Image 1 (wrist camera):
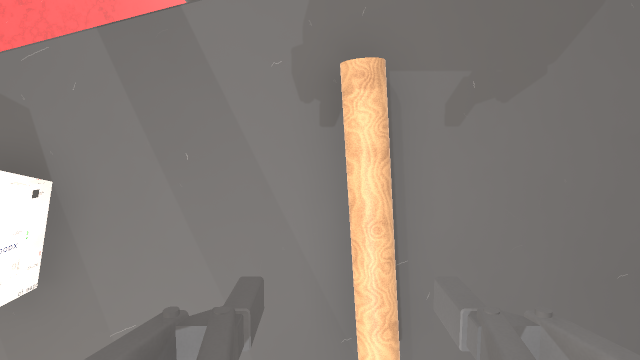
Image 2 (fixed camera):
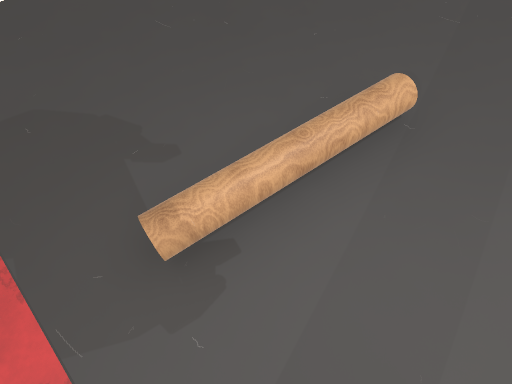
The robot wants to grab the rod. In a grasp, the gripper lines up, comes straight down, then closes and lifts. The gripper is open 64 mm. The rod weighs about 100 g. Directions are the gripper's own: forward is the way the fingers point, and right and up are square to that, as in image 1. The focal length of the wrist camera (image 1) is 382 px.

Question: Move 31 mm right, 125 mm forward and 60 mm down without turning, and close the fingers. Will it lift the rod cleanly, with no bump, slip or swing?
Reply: No

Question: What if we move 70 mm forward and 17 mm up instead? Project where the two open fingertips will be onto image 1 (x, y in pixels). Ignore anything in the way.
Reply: (282, 213) and (397, 213)

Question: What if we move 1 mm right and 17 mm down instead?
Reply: (267, 336) and (434, 336)
